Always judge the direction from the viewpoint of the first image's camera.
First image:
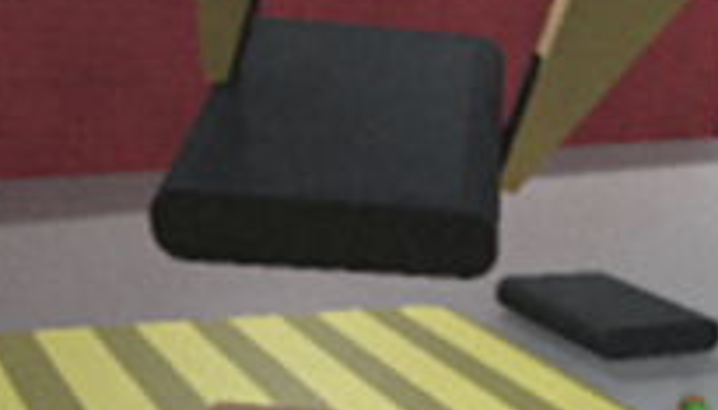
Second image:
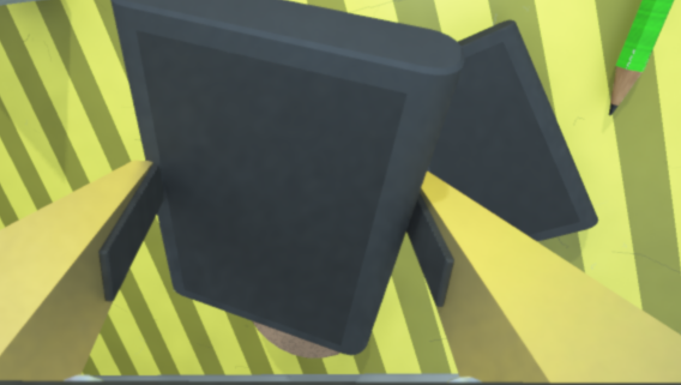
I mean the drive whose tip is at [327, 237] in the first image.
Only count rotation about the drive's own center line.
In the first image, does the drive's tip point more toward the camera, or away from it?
toward

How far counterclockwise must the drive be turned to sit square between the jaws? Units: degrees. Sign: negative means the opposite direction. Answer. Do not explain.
-18.4

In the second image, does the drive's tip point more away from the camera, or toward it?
away
